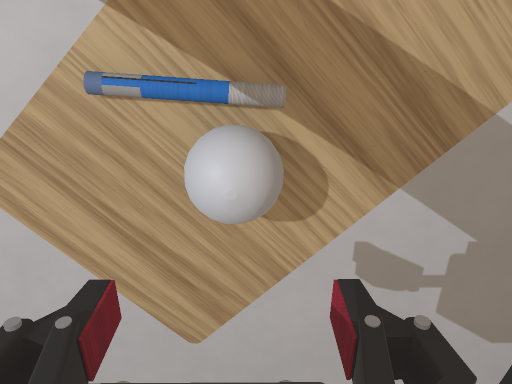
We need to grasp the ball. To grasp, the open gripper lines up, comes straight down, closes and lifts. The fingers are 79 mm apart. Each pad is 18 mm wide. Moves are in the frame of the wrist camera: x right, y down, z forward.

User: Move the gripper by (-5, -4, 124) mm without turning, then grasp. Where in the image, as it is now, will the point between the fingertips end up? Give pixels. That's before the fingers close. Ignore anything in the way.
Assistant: (233, 241)

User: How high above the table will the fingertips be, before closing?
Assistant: 55 mm

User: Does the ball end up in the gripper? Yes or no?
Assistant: No
